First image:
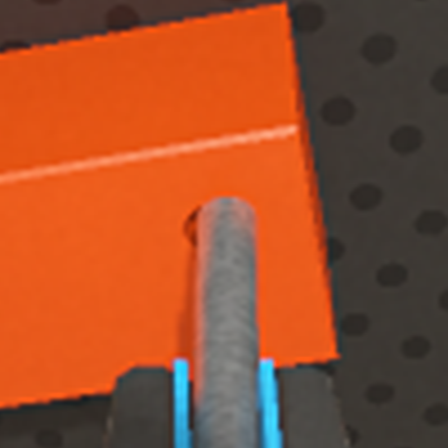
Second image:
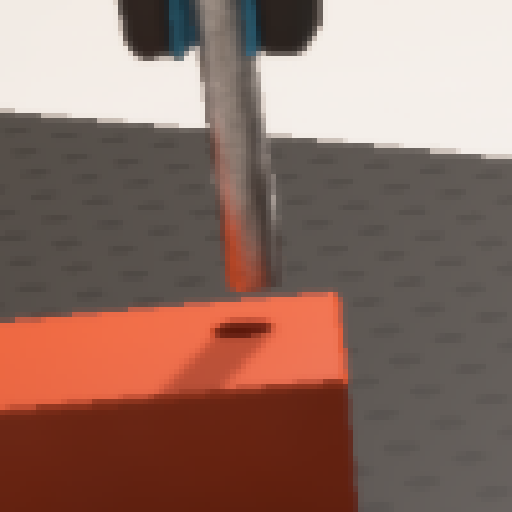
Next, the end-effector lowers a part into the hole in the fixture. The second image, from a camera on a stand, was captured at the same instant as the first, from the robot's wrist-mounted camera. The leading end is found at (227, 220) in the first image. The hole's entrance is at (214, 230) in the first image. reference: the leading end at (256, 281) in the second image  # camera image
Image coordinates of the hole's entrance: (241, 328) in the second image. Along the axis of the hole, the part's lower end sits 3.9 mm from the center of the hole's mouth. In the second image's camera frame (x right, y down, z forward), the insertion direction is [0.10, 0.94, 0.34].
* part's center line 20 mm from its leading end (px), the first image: (226, 351)
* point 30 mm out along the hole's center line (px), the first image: (219, 420)
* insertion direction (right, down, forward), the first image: [0.01, -0.71, 0.70]
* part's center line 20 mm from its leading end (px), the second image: (233, 105)
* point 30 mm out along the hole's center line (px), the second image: (216, 59)
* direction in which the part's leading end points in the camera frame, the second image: [0.13, 0.92, 0.37]
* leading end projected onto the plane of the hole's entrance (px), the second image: (259, 316)
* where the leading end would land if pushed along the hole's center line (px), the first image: (226, 198)
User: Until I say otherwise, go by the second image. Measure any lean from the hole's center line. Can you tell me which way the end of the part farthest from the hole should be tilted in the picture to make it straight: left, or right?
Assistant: Right
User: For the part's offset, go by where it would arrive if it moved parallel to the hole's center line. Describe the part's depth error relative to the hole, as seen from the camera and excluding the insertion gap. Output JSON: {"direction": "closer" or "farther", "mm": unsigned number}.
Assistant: {"direction": "farther", "mm": 4}
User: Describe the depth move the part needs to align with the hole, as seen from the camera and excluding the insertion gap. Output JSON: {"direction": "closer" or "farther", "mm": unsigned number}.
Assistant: {"direction": "closer", "mm": 4}
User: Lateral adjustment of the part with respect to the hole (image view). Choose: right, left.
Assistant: Left
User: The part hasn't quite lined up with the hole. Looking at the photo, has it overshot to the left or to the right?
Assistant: It has overshot to the right.
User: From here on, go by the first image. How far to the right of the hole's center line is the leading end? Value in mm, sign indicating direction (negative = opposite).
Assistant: 1
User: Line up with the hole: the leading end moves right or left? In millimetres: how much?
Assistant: left, 1 mm
